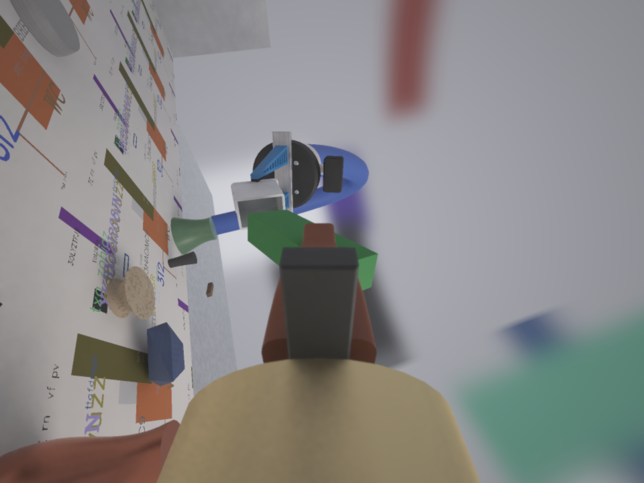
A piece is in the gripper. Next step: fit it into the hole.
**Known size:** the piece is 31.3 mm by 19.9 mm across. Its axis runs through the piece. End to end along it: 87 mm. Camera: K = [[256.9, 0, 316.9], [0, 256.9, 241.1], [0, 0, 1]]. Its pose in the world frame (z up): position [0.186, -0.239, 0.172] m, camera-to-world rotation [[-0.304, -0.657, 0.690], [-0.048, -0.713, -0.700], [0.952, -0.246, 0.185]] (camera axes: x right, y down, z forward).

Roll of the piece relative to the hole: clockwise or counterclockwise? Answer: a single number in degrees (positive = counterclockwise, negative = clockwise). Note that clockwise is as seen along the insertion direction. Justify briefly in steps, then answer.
Across its tip, its midline runs from [267, 237] to [268, 211]
Matched to the hole, that would run from [269, 236] to [265, 211]
So it's rolled about 10° clockwise
Final answer: -10
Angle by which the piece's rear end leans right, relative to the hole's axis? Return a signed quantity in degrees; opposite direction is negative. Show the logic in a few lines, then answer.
Tip at [267, 224]
30 mm back along its center line: [290, 238]
If it were straight, that would be at [275, 246]
The difference has a component of 17.0 px right
At about 1.58 px/mm, that's 17.0 / 1.58 = 10.8 mm
Its rear end leans asin(10.8 / 30) = 21° that way, so its tip points left
Final answer: 21
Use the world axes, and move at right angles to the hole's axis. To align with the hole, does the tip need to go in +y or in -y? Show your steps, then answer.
Move right ≈ -1.1 mm, along [0.04, 0.07, 1.00]
Move away from the camera ≈ -1.9 mm, along [-0.19, -0.98, 0.07]
y: -1.1 × 0.07 + -1.9 × -0.98 = 1.8 mm
Final answer: +y
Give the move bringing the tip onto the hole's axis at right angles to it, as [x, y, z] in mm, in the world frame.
[0.3, 1.8, -1.2]
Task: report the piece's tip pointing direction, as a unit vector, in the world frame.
[0.90, -0.21, -0.38]
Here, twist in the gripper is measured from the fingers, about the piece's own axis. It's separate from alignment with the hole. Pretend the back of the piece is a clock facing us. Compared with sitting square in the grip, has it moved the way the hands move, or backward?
It has moved the way the hands move, 11°.
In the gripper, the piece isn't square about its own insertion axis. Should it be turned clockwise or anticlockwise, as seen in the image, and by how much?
anticlockwise, 11°
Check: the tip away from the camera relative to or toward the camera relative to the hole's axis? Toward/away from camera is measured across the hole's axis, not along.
Away
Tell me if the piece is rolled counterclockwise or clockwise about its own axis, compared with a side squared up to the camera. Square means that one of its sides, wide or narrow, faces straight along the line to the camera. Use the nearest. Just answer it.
Counterclockwise
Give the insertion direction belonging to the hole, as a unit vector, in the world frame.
[0.98, -0.19, -0.02]
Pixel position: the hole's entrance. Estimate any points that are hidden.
[261, 212]
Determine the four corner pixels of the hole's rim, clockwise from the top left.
[237, 201], [282, 196], [284, 221], [242, 227]
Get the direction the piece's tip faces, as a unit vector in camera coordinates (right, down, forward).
[-0.62, -0.35, 0.70]
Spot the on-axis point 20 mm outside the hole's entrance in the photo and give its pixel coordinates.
[265, 223]
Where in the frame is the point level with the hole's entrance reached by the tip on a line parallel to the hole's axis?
[263, 213]
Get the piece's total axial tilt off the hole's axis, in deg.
21°
